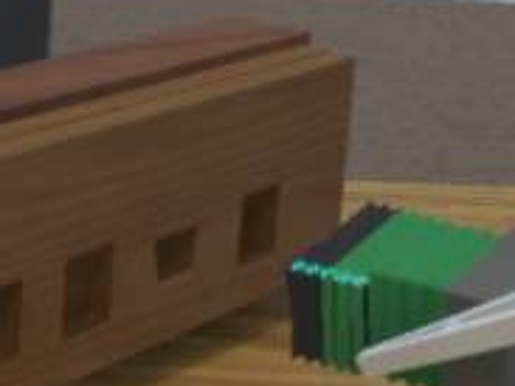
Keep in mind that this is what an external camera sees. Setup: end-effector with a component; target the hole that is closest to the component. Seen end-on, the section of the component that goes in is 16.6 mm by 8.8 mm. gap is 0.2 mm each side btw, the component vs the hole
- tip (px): (300, 270)
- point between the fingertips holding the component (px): (421, 311)
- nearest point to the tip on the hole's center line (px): (299, 286)
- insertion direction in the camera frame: [-0.88, -0.22, 0.42]
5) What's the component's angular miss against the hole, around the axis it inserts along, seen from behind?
13 degrees counterclockwise
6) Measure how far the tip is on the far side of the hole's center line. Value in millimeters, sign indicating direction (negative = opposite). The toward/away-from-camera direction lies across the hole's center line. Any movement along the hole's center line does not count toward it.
-1
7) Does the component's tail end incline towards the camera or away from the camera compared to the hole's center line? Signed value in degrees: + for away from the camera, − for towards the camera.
0
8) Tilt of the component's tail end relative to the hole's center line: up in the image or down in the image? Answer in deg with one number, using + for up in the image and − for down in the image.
0
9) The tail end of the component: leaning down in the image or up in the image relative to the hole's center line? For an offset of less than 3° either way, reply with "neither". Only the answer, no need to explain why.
neither
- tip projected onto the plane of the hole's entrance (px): (179, 240)
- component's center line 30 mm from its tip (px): (439, 305)
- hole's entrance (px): (178, 256)
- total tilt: 0°
